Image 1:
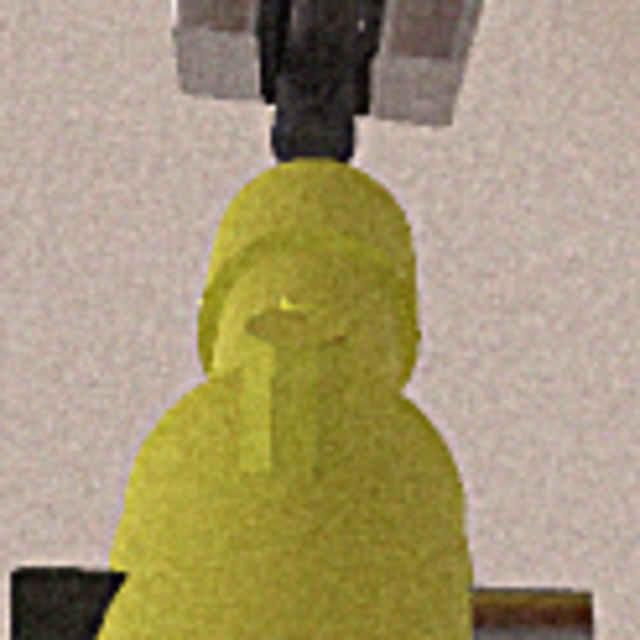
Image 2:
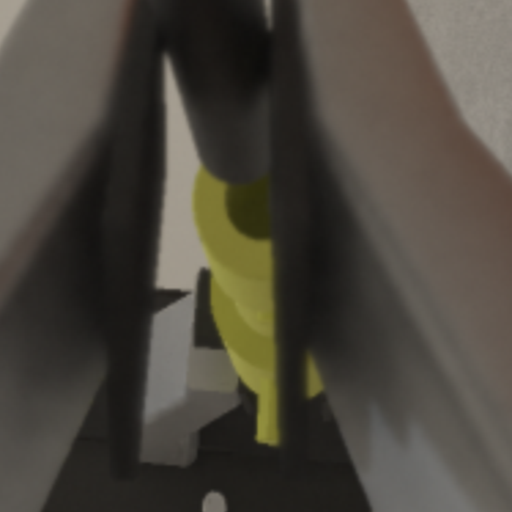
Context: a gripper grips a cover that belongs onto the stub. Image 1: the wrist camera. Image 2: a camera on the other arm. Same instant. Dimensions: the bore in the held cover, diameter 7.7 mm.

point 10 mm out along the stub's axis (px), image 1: (310, 178)
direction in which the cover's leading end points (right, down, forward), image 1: [-0.01, -0.21, 0.98]
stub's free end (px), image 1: (313, 143)
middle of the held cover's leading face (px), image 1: (314, 255)
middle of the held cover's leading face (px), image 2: (262, 197)
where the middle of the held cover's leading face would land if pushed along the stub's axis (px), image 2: (249, 121)
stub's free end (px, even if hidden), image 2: (239, 143)
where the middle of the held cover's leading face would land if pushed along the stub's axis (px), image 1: (320, 164)
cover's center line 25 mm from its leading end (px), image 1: (304, 388)

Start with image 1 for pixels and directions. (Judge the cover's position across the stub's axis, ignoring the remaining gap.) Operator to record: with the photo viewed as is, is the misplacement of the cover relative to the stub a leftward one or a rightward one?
Rightward

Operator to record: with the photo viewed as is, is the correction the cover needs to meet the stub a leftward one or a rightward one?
Leftward

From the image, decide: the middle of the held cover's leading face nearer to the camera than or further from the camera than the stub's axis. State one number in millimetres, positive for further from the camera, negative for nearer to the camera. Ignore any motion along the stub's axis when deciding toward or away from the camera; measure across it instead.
+1.7

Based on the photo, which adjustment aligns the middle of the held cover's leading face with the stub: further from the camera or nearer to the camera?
nearer
